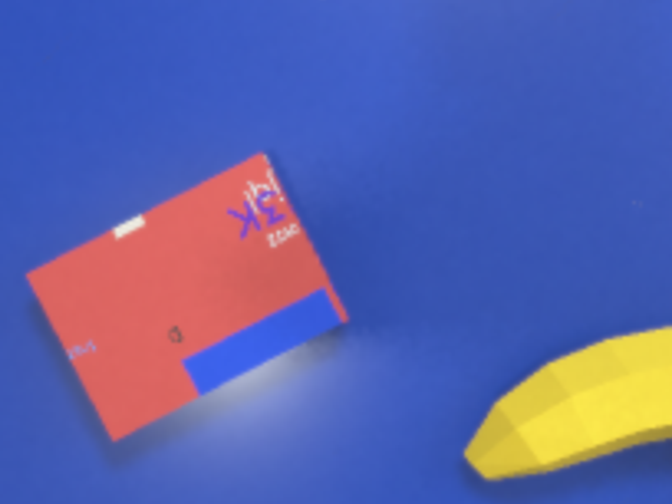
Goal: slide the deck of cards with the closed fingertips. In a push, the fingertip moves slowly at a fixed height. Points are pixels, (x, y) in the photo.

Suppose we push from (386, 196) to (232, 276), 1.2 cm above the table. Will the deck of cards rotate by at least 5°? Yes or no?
No

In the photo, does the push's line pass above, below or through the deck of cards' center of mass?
Through it

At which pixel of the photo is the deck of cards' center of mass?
(191, 294)

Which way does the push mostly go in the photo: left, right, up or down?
left
